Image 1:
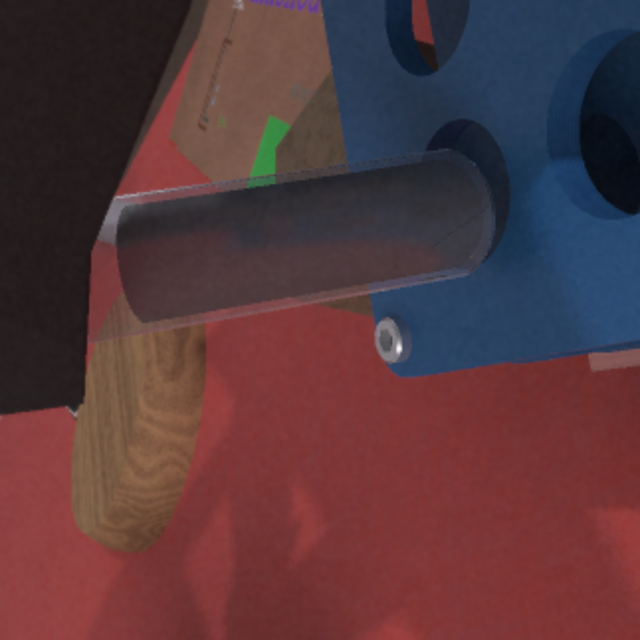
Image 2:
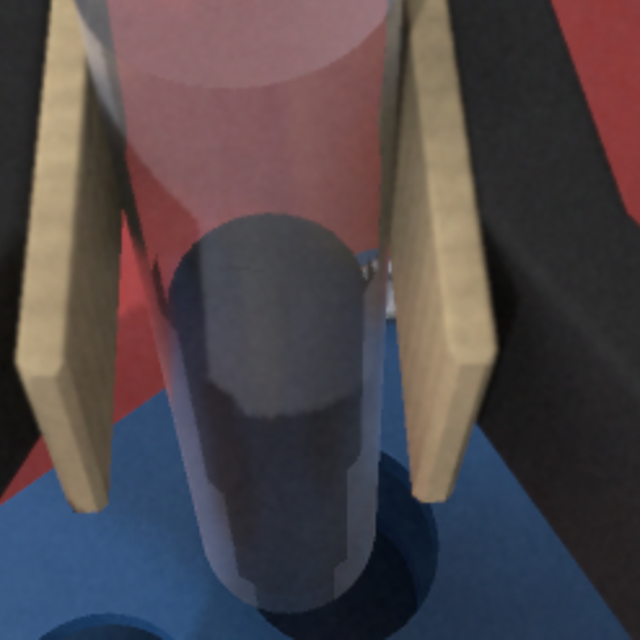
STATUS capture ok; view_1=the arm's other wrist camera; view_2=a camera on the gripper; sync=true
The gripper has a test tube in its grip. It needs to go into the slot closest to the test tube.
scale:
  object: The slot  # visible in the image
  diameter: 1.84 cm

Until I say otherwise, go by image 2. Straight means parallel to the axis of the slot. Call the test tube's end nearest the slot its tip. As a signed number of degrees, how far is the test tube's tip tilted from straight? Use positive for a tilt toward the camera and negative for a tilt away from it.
+3°
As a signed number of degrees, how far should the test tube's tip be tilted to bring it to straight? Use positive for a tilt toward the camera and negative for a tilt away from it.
-3°
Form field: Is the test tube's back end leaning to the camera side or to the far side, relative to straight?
The back end leans 3° to the far side.
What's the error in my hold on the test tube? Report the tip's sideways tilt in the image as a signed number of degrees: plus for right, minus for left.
3°
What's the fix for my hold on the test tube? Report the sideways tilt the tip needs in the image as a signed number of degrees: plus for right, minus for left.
-3°
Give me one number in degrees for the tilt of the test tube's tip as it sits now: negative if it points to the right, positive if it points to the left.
-3°
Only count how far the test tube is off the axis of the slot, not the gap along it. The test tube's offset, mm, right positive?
-4.3 mm
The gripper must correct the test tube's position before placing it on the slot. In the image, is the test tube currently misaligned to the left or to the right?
To the left
